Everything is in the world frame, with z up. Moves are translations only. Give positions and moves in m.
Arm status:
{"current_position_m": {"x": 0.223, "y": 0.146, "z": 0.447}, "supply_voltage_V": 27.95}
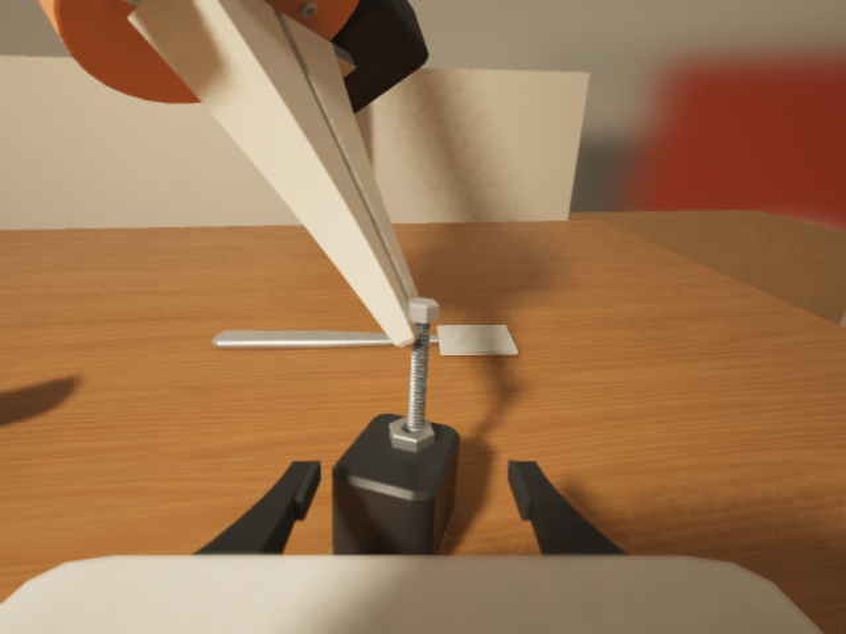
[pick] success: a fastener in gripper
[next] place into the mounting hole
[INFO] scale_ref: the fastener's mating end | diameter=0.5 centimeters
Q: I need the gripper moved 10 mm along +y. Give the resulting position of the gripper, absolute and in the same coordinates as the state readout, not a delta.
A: {"x": 0.223, "y": 0.156, "z": 0.447}
